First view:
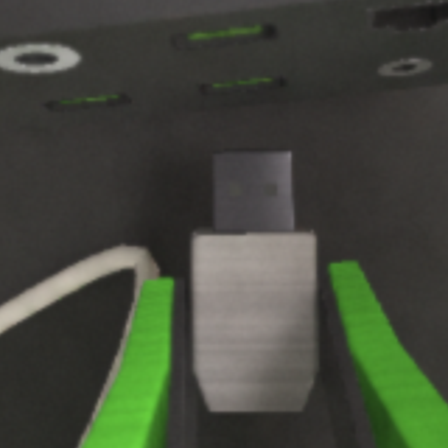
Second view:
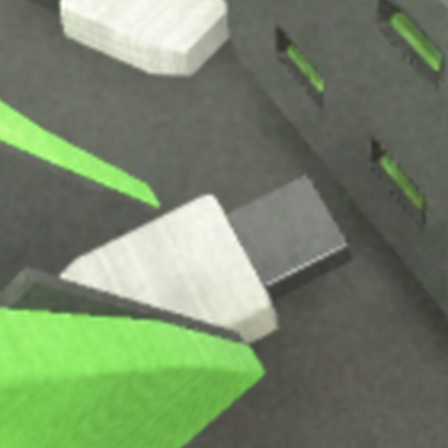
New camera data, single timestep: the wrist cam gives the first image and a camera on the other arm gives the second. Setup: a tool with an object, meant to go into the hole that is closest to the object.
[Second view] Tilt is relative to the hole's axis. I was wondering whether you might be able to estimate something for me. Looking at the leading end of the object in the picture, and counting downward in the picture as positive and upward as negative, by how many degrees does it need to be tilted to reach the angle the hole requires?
+3°
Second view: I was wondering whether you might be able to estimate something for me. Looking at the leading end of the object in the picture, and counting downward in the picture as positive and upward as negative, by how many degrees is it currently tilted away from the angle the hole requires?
-3°
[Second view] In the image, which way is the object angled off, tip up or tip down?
Tip up
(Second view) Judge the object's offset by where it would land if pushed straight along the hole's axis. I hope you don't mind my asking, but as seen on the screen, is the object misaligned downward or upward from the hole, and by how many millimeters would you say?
Downward, 1 mm
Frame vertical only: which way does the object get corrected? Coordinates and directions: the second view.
Toward the top
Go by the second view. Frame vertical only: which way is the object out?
Toward the bottom
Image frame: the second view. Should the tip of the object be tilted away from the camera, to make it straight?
Yes
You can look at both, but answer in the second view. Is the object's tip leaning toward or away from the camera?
It's leaning toward the camera.
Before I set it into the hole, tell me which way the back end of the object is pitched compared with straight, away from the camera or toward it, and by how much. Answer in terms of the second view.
Away from the camera by 14°
